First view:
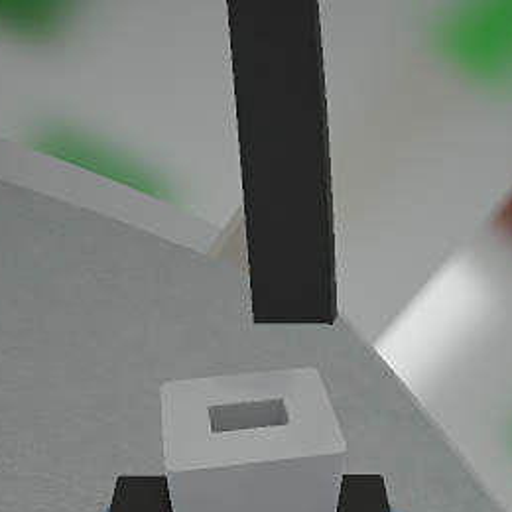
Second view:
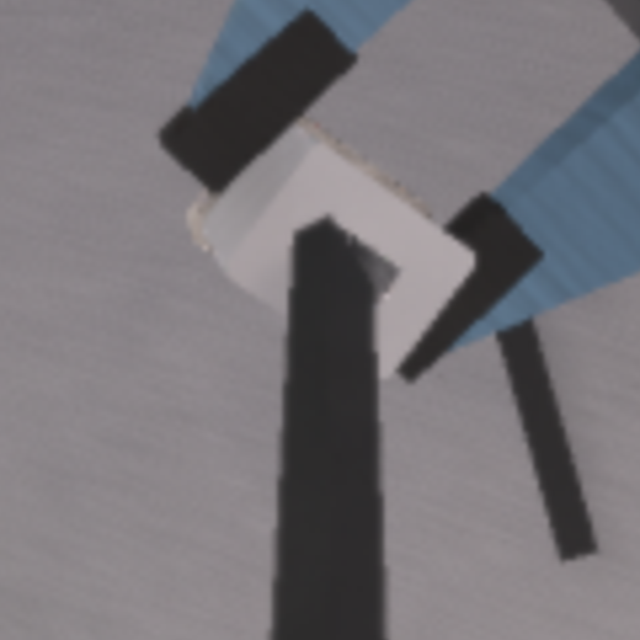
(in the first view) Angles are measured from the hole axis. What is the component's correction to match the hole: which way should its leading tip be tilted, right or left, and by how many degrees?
Left, 5 degrees

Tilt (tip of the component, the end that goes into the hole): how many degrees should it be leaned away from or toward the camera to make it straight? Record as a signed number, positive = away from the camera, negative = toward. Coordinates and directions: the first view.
18°

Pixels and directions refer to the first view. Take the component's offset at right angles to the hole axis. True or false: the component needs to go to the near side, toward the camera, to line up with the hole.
True

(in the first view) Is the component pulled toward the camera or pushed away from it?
pushed

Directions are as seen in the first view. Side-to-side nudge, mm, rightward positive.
-5.9 mm

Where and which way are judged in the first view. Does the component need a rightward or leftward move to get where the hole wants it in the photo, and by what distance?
Leftward, 5.9 mm

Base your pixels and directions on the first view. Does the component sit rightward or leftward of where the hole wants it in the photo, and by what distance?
Rightward, 5.9 mm
